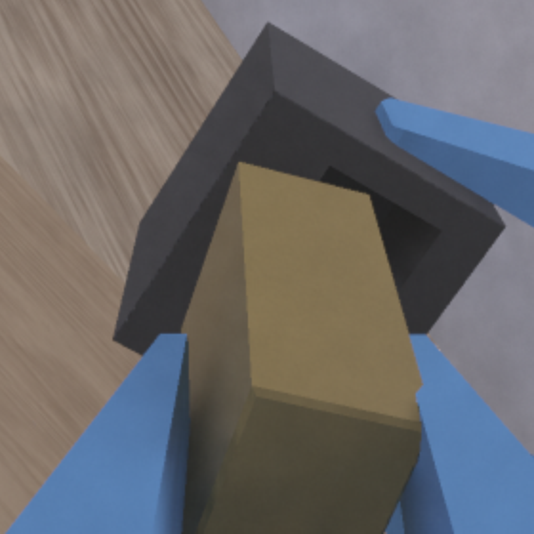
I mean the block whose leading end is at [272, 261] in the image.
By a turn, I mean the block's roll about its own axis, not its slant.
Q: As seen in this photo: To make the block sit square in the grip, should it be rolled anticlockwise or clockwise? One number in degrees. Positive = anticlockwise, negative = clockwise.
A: 18
